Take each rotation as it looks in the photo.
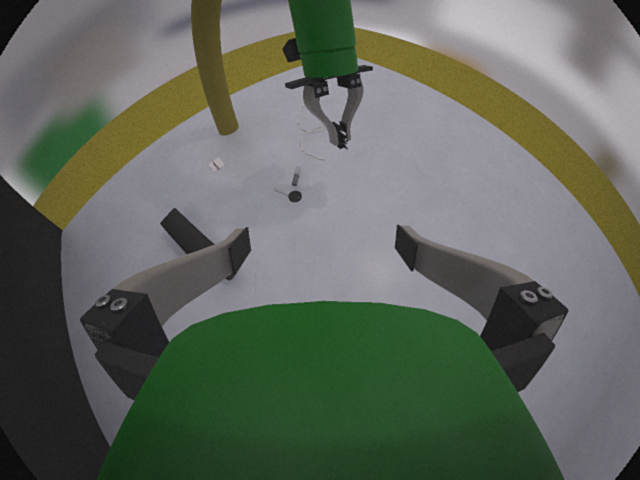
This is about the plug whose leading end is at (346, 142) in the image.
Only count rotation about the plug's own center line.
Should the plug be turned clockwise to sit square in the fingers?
yes
